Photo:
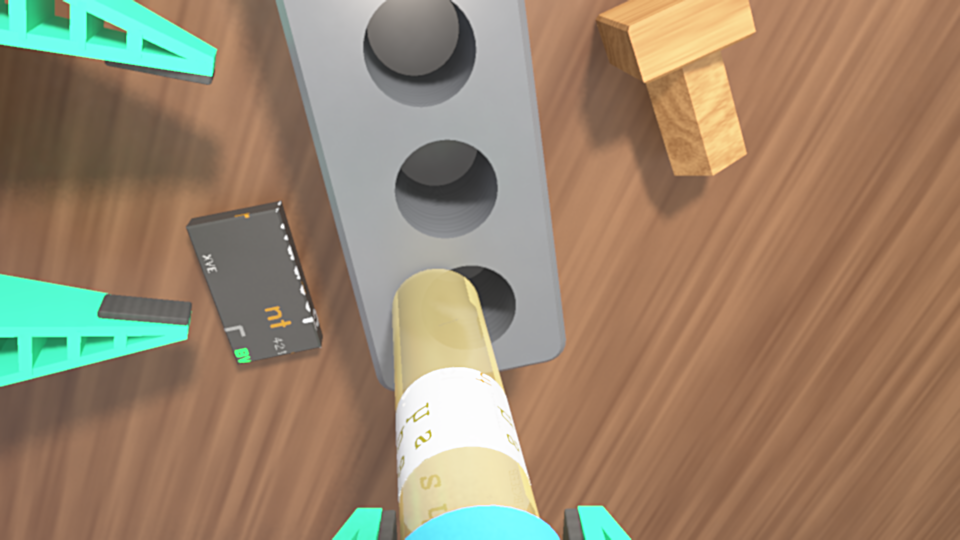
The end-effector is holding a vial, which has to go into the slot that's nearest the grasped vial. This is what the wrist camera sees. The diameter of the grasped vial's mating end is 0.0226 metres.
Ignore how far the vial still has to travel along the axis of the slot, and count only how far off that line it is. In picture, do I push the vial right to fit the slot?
Yes
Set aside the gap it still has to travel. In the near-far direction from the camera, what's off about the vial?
It's too near the camera.
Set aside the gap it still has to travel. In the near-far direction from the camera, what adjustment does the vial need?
Move it farther from the camera.
